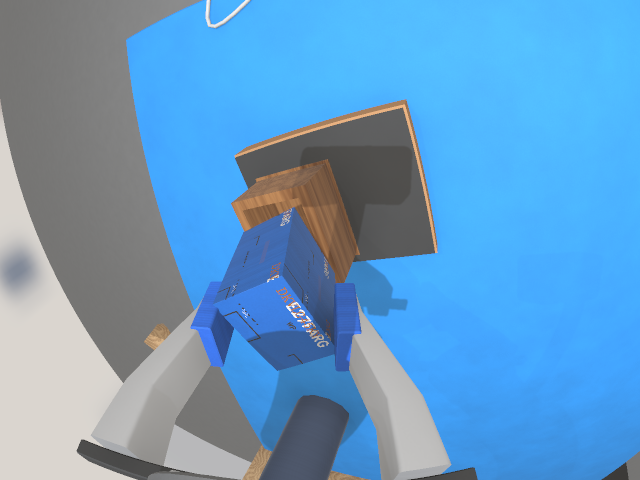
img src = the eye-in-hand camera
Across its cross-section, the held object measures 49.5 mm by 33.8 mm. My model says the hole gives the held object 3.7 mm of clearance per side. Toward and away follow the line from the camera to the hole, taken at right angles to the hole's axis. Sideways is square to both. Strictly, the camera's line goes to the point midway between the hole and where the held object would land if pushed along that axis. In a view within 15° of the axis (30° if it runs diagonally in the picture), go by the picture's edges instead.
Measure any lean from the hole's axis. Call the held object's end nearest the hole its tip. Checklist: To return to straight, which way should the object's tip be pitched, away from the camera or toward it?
The tip should be pitched 13° toward the camera.
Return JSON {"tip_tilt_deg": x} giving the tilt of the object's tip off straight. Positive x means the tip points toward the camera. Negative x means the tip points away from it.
{"tip_tilt_deg": -13}
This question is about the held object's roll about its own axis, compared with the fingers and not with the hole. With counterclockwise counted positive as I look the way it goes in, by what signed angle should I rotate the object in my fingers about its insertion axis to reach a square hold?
-27°
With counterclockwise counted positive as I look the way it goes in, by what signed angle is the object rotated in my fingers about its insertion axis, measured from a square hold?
27°
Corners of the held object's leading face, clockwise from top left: (243, 232), (294, 206), (334, 273), (287, 292)
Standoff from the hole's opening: 10.9 mm
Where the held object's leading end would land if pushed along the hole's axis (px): (297, 243)
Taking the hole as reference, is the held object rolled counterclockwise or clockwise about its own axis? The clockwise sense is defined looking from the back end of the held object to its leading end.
Counterclockwise
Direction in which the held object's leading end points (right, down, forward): [0.00, -0.50, 0.87]
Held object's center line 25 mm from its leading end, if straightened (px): (271, 280)
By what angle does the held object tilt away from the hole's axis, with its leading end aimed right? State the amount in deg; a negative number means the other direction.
-14
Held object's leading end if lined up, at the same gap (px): (279, 254)
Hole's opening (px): (286, 244)
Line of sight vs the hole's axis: 43 degrees
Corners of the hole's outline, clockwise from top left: (242, 210), (298, 197), (330, 278), (277, 281)
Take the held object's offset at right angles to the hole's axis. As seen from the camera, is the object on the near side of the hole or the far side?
near
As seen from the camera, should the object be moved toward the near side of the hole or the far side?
far
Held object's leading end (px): (290, 253)
